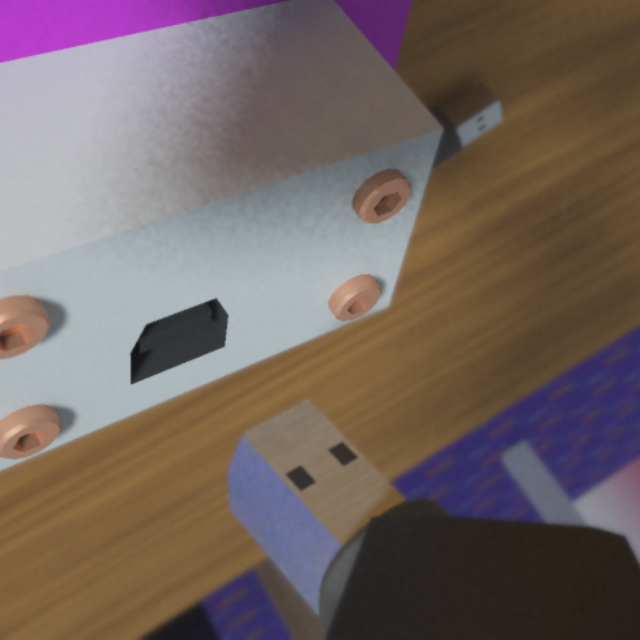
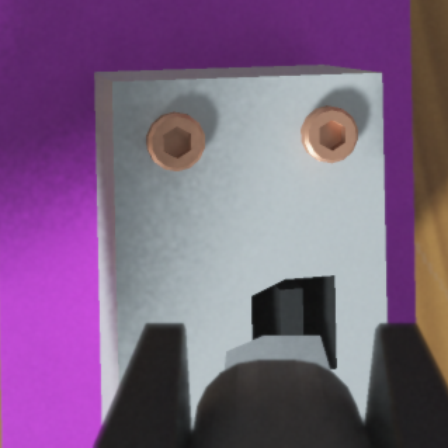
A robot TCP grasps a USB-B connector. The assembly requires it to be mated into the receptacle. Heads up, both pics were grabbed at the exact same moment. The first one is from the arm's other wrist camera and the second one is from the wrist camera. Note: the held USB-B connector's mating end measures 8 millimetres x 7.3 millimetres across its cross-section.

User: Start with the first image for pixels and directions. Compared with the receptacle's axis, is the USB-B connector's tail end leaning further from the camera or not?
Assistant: no
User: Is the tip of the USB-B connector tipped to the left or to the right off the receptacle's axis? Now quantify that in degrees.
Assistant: left, 8°
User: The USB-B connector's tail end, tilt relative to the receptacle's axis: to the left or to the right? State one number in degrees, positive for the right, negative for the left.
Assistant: 8
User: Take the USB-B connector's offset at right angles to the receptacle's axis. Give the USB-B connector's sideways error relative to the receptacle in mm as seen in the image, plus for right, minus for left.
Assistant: +2 mm
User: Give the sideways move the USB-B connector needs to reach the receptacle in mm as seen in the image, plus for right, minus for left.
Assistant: -2 mm
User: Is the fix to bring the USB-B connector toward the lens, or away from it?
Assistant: Away from the lens, 6 mm.
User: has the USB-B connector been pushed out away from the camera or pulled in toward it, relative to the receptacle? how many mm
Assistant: pulled in toward the camera, 6 mm
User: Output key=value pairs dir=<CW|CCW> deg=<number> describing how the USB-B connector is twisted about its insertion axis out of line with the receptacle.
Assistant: dir=CW deg=2
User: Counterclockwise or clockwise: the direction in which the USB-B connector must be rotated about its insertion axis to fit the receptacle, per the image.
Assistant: counterclockwise
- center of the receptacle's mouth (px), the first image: (180, 339)
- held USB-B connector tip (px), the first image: (274, 448)
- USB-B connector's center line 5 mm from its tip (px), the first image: (314, 493)
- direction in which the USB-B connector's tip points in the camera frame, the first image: [-0.67, -0.52, 0.54]
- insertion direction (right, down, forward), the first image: [-0.57, -0.70, 0.43]
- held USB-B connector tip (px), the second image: (273, 387)
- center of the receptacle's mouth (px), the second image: (294, 325)
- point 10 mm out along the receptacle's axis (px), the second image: (325, 358)
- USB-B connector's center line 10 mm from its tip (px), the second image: (276, 425)
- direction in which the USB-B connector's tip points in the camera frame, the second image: [0.00, 0.07, 1.00]
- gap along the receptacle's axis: 15 mm
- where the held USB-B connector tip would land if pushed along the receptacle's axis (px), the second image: (232, 332)
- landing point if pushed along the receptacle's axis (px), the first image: (181, 298)
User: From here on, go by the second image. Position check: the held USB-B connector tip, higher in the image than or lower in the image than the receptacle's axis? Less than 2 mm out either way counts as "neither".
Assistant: neither
